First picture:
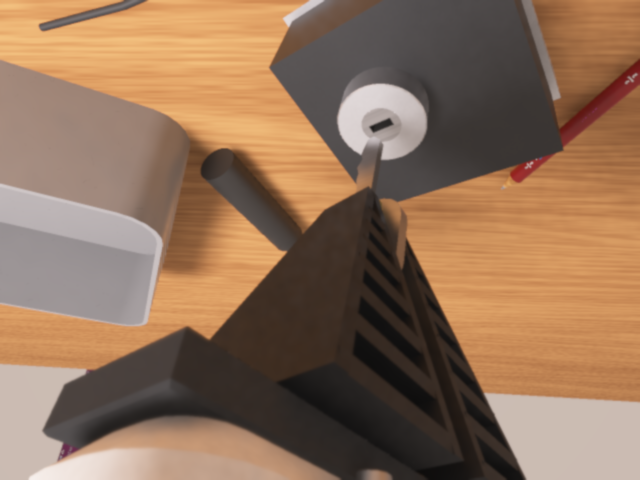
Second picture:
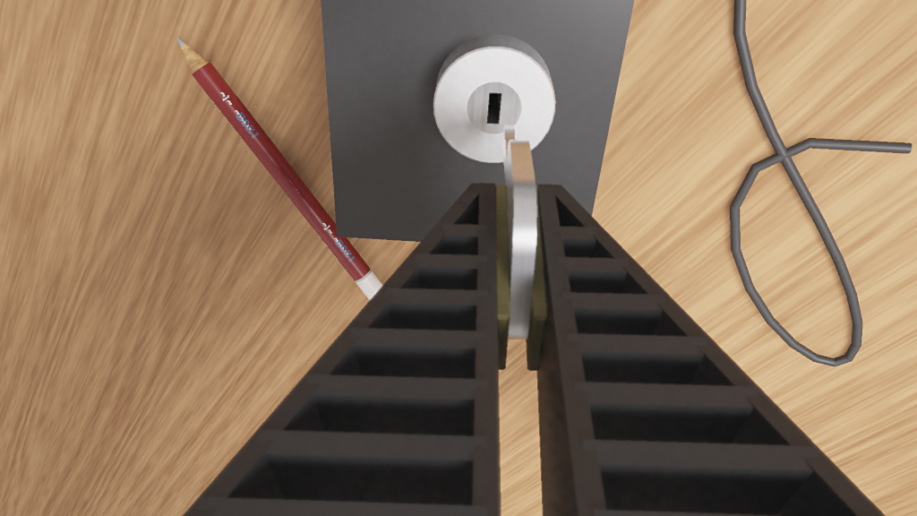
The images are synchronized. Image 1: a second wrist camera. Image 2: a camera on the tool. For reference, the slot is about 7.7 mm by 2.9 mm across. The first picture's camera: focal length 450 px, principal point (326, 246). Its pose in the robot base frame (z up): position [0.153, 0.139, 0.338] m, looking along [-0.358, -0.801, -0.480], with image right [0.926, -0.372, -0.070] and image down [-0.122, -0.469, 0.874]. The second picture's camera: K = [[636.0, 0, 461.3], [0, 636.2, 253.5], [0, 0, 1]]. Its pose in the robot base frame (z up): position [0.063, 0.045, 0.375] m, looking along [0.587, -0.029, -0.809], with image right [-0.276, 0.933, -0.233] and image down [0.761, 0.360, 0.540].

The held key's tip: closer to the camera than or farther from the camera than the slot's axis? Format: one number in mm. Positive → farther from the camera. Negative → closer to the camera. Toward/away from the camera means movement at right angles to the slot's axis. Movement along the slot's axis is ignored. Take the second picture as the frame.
1
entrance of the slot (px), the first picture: (381, 125)
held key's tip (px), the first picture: (373, 140)
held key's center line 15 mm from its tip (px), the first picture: (366, 173)
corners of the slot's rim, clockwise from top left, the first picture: (368, 126), (389, 117), (394, 124), (373, 133)
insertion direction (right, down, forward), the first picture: [0.19, -0.77, 0.61]
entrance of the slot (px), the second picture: (494, 108)
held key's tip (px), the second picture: (508, 129)
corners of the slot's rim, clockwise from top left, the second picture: (489, 92), (501, 93), (499, 124), (486, 123)
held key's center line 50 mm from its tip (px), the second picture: (518, 259)
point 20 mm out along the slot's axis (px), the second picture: (495, 144)
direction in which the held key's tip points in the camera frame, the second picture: [0.03, -0.57, 0.82]
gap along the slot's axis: 11 mm
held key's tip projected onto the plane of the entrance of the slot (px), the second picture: (506, 110)
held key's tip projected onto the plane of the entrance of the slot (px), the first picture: (377, 118)
